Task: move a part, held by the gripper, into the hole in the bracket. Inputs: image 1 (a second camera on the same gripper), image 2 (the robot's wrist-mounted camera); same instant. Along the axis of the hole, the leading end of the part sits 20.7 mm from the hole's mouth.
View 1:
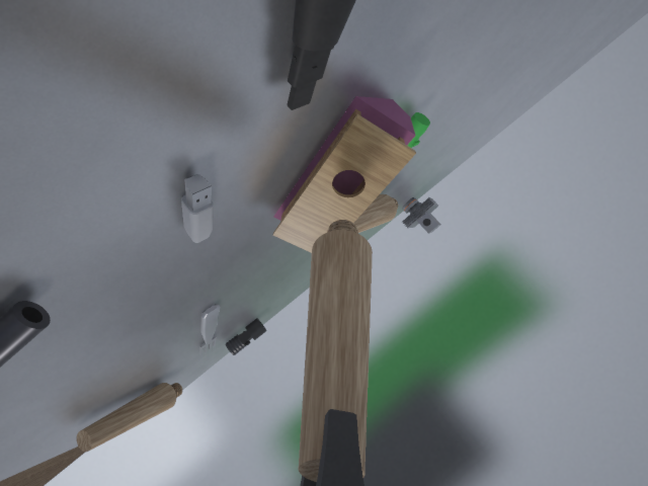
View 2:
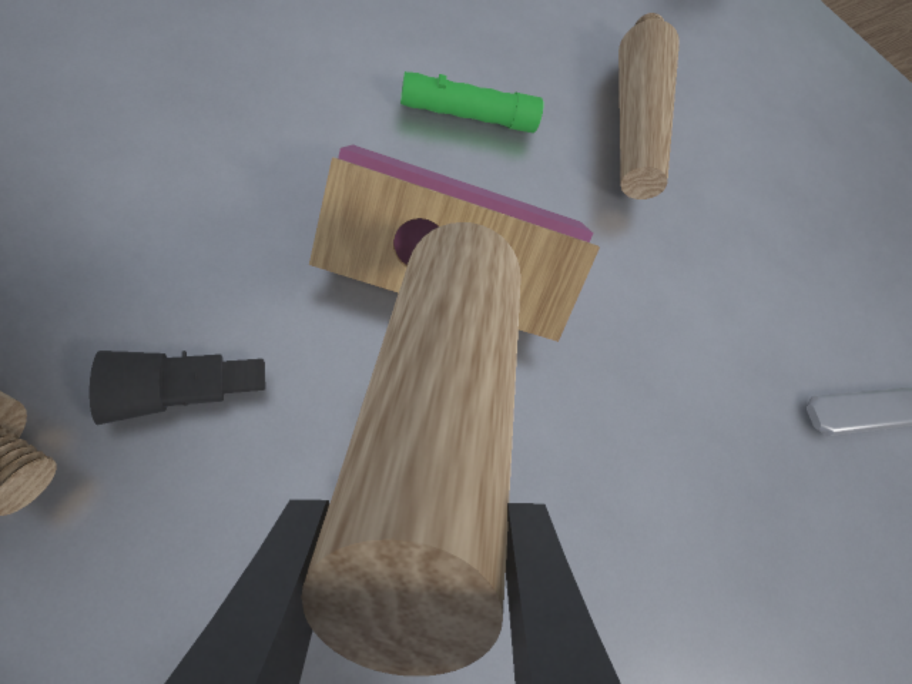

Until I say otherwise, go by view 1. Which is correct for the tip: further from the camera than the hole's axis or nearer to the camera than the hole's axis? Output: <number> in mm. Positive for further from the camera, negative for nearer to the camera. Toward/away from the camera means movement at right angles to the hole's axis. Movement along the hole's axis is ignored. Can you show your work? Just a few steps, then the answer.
View 1: tip at [342, 231], hole at [348, 184]
View 2: tip at [467, 258], hole at [420, 245]
Let g be the gap along the axis, d the offset away from view 1's camera, and s the offset to the right in view 1
s ≈ -3.1 mm
In view 1 it looks 23.6 mm out along the axis: 0.57 g + 0.82 d + 0.01 s = 23.6
In view 2 it looks -0.8 mm out along the axis: 0.24 g - 0.56 d - 0.8 s = -0.8
Solving: g = 20.4 mm, d = 14.6 mm
So: 14.6
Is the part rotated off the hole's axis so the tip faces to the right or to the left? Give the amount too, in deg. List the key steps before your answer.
Tip at [342, 231]
50 mm back along its center line: [339, 306]
If it were straight, that would be at [342, 312]
The difference has a component of 3.2 px to the left
At about 2.46 px/mm, that's 3.2 / 2.46 = 1.3 mm
Its back end leans asin(1.3 / 50) = 1° that way, so its tip points to the right
So: Right, 1 degree
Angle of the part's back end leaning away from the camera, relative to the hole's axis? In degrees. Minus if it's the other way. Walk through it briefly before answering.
If it were straight, the part would be seen about 42° from end-on
It's seen about 37° from end-on
Its back end leans 42 - 37 = 5° nearer to the camera, so its tip points further from the camera
So: -5
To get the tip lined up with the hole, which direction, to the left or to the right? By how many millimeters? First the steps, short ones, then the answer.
Tip at [342, 231], hole at [348, 184]
Gap along the axis ≈ 20.7 mm
Pushed straight in, it lands at [343, 206]
Its miss has a component of 5.8 px to the left
Scale that way ≈ 1.87 px/mm
Offset = 5.8 / 1.87 = 3.1 mm
So: Right, 3.1 mm
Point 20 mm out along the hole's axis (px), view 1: [349, 208]
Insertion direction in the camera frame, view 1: [0.04, -0.69, 0.72]
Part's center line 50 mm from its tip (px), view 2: [453, 333]
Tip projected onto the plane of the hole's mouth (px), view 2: [466, 242]
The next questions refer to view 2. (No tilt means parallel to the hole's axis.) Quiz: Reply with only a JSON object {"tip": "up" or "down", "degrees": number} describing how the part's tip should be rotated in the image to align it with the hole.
{"tip": "down", "degrees": 3}
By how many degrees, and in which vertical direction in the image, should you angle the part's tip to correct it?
3° down
